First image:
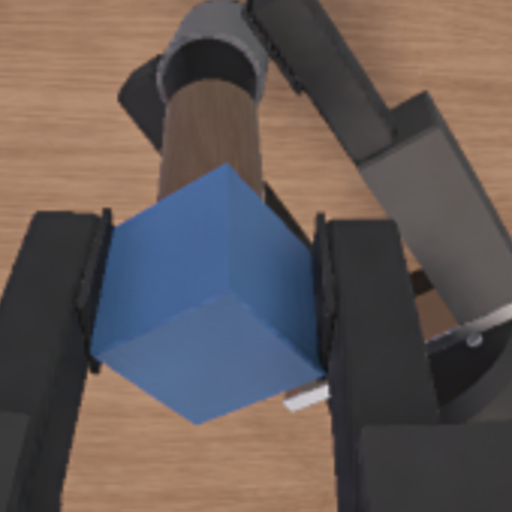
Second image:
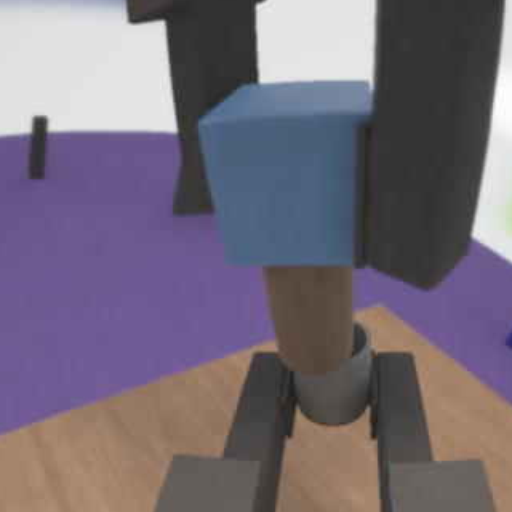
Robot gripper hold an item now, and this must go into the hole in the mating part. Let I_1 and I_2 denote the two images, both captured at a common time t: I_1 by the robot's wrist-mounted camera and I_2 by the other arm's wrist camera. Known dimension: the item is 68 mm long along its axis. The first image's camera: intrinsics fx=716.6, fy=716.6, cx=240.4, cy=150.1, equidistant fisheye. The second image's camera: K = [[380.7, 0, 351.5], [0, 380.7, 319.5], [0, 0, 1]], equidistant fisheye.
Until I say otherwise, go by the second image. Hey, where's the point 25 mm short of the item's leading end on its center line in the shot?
(308, 277)

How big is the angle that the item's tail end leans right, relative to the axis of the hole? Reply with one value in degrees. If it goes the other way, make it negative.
-1

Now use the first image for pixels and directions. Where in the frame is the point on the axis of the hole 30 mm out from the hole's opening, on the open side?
(189, 144)

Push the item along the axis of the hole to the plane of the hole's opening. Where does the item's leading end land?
(213, 113)

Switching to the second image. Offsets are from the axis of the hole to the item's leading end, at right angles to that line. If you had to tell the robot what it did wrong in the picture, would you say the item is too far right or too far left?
I'd say it's too far left.

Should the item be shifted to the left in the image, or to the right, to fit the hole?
It should be shifted to the right.

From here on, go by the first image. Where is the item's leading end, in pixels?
(211, 119)

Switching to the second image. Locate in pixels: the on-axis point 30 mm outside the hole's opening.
(327, 247)

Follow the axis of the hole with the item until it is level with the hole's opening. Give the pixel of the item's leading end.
(315, 353)

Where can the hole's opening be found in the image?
(330, 338)

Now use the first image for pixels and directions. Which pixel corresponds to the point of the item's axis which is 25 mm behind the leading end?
(210, 190)

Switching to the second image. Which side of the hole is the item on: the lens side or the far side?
the lens side

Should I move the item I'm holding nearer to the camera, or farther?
I should move it farther.

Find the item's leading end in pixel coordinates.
(315, 345)

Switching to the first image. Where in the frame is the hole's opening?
(210, 83)

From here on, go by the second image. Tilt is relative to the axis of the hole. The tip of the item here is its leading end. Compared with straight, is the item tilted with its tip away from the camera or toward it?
It's tilted with its tip away from the camera.

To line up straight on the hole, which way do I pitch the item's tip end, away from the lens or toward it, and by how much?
Toward the lens, 12°

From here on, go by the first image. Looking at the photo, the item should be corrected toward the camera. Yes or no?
Yes

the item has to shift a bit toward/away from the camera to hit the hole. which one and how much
toward, 7.2 mm

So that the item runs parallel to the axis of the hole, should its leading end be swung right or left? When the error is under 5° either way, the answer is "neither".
Right

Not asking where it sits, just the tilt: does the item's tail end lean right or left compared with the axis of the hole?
Right
